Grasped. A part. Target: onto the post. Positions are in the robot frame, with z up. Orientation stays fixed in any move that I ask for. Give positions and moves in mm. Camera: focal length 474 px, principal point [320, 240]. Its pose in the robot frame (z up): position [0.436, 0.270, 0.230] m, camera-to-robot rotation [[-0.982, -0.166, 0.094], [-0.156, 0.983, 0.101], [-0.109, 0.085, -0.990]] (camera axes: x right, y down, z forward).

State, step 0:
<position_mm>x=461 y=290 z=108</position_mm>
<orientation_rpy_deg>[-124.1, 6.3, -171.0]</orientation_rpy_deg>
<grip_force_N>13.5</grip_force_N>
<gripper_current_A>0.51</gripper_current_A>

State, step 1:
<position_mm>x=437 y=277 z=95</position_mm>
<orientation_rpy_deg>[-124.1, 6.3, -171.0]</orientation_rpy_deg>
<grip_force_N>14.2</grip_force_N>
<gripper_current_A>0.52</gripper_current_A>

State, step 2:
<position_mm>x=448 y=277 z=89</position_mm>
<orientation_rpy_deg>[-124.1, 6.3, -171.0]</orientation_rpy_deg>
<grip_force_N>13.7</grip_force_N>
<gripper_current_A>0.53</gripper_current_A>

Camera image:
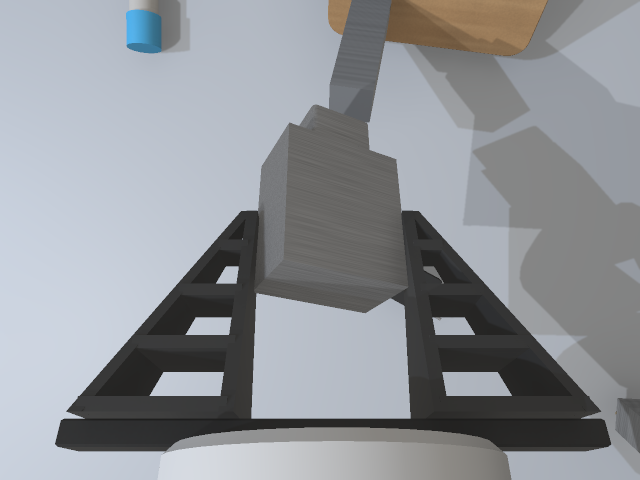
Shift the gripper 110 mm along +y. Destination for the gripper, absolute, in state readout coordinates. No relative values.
x=448 y=387 z=89

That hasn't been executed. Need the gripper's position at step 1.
x=437 y=277 z=95

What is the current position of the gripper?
x=448 y=277 z=89
